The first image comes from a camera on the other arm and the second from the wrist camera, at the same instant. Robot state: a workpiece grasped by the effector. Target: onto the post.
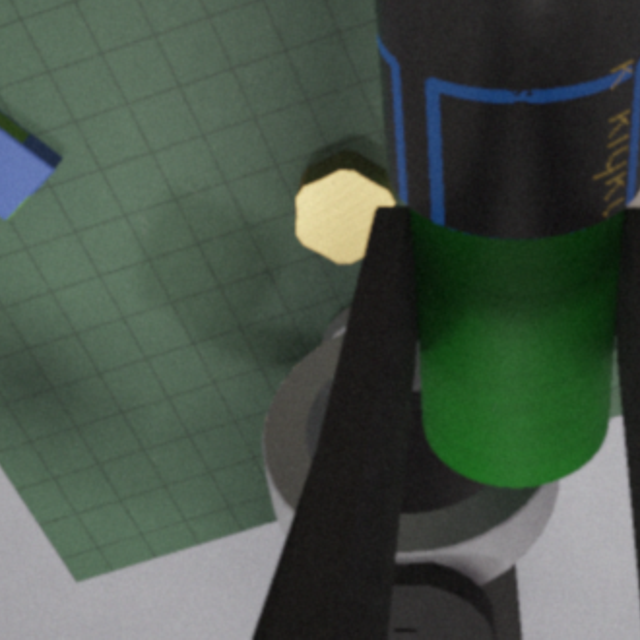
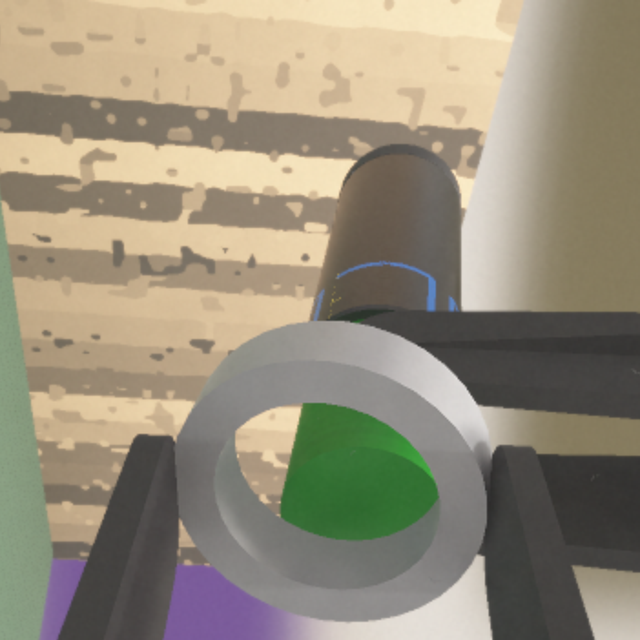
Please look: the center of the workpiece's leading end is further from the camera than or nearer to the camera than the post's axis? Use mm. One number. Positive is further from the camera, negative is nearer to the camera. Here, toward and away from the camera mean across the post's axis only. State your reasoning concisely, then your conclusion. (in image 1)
Image 1: leading end at (412, 422), post at (516, 414)
Image 2: leading end at (340, 455), post at (363, 516)
Let g be the gap along the axis, d the offset away from image 1's camera, and s the offset to the right in image 1
s ≈ -14.4 mm
In image 1 it looks 1.2 mm out along the axis: 0.7 g - 0.72 d - 0.05 s = 1.2
In image 2 it looks -4.2 mm across the axis (right is positive): -1.0 d - 0.01 s = -4.2
Solving: g = 5.2 mm, d = 4.3 mm
=> 4.3
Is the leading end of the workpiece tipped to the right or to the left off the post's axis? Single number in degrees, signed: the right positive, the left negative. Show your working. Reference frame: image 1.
Leading end at (412, 422)
10 mm back along its center line: (416, 465)
If it were straight, that would be at (416, 470)
The difference has a component of 0.5 px to the right
At about 6.83 px/mm, that's 0.5 / 6.83 = 0.1 mm
Its rear end leans asin(0.1 / 10) = 1° that way, so its leading end points to the left
=> -1
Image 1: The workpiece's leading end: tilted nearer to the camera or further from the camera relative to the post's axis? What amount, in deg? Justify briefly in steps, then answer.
Leading end at (412, 422)
10 mm back along its center line: (416, 465)
If it were straight, that would be at (416, 470)
The difference has a component of 4.6 px further from the camera
At about 5.26 px/mm, that's 4.6 / 5.26 = 0.9 mm
Its rear end leans asin(0.9 / 10) = 5° that way, so its leading end points nearer to the camera
=> Nearer, 5°
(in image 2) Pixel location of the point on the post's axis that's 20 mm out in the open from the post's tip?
(352, 606)
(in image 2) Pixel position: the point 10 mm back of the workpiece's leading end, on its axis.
(326, 497)
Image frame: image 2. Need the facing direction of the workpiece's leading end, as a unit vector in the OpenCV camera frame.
[0.19, -0.53, 0.83]
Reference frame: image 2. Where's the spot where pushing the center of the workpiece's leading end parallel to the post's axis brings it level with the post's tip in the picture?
(343, 434)
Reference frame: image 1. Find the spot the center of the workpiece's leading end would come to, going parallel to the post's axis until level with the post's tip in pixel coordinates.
(411, 395)
